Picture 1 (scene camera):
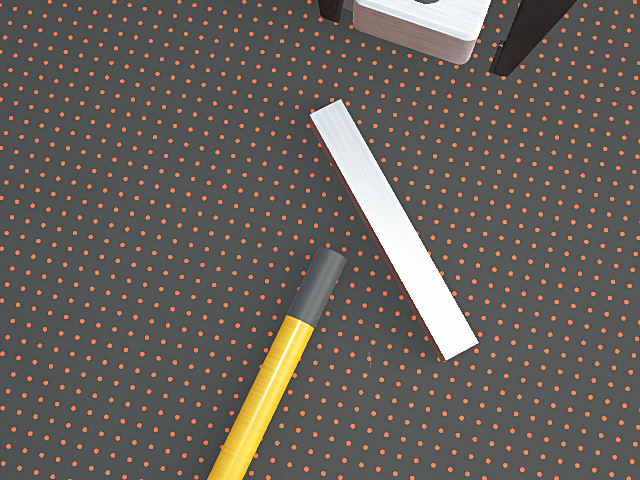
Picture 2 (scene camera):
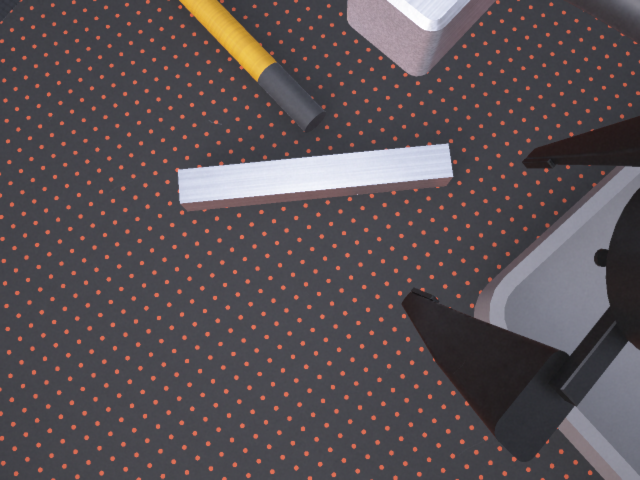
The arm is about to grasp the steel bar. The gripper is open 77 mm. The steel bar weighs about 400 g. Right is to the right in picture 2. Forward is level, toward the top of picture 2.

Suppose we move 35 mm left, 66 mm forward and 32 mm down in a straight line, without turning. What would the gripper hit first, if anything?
Nothing
